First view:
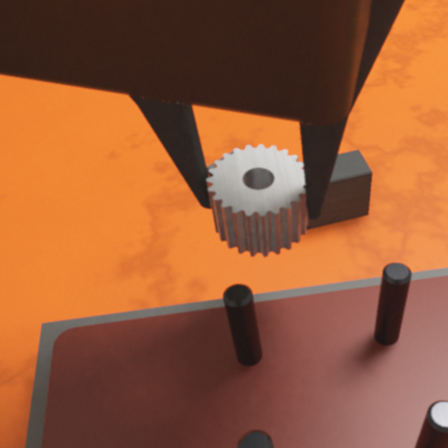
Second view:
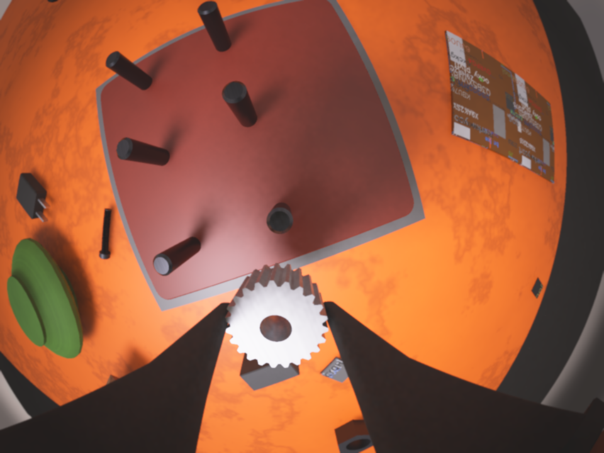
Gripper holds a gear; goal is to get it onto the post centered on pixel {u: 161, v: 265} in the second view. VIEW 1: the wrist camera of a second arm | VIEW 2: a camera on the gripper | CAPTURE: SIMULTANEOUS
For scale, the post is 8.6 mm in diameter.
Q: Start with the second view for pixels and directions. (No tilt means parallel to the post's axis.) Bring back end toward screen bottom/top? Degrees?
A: Toward screen bottom, 2°

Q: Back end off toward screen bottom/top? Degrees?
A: Toward screen top, 2°

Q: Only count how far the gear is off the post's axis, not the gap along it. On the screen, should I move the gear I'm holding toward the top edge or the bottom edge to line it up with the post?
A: top

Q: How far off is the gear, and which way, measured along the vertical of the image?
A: 13 mm toward the bottom

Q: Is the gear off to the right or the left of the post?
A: It's off to the right.

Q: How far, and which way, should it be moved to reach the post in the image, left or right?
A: 43 mm left

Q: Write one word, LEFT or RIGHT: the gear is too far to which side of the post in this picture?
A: RIGHT

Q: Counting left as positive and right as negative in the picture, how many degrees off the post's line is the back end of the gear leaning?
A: 3°

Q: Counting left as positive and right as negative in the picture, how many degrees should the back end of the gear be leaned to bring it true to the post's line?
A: -3°
